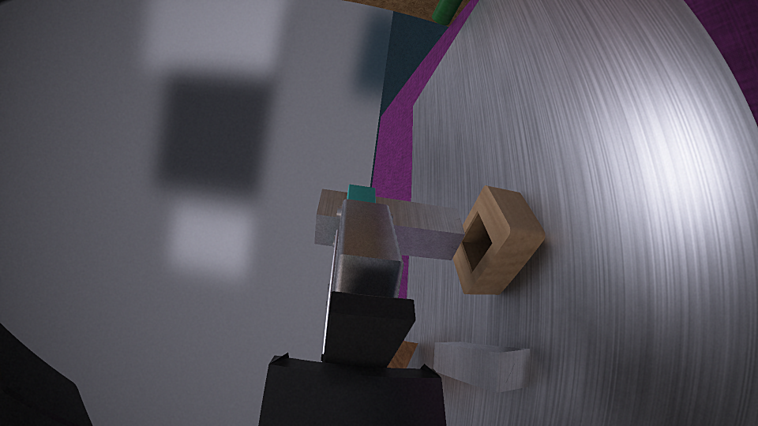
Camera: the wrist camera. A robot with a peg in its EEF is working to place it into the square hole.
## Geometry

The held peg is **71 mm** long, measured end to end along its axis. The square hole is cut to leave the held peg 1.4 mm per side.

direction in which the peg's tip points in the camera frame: [0.98, 0.14, 0.12]
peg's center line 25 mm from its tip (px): (409, 228)
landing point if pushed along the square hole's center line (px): (471, 236)
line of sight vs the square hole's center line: 59°
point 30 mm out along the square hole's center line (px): (422, 236)
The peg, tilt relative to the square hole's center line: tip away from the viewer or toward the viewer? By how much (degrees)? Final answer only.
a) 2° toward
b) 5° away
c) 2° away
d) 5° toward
d
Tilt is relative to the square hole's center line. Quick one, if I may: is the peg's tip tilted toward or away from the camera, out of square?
Toward
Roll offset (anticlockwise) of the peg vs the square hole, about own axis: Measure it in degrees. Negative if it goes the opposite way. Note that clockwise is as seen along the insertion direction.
0
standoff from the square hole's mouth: 10.2 mm
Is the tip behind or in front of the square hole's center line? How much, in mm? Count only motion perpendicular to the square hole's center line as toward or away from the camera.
4.5 mm behind
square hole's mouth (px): (474, 242)
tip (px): (454, 234)
